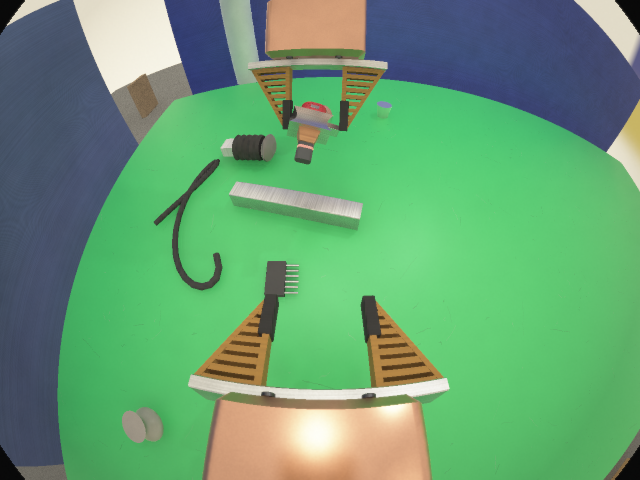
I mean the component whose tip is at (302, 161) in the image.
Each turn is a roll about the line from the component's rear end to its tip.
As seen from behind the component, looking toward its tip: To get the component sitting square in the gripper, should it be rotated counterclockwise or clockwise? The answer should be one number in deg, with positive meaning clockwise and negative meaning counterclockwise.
17.2
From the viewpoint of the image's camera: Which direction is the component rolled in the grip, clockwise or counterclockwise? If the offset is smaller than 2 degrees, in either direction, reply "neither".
Clockwise
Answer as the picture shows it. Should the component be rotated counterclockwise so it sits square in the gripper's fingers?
Yes
